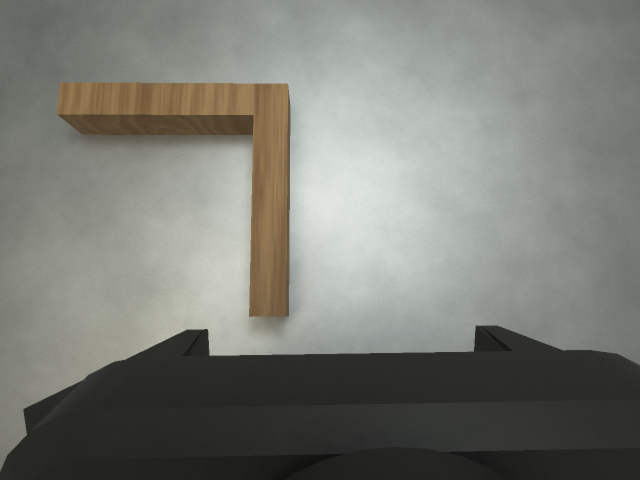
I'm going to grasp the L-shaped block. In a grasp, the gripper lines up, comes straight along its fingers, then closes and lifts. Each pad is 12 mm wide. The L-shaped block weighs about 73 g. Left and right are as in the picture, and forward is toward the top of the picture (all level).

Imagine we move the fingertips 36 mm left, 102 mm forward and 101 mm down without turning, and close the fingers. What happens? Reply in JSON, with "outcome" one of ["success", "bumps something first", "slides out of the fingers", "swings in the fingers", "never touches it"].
{"outcome": "success"}

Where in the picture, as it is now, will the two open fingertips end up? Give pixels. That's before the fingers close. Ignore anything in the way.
[194, 156] and [340, 155]

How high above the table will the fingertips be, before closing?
7 mm
